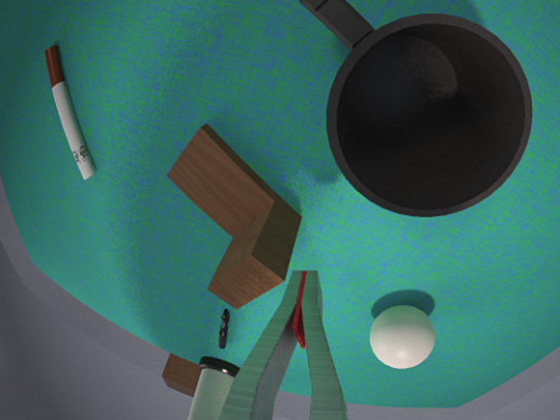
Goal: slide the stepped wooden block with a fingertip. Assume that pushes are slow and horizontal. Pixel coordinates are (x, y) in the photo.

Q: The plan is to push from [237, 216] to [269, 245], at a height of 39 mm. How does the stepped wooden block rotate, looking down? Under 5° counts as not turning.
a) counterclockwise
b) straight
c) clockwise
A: c
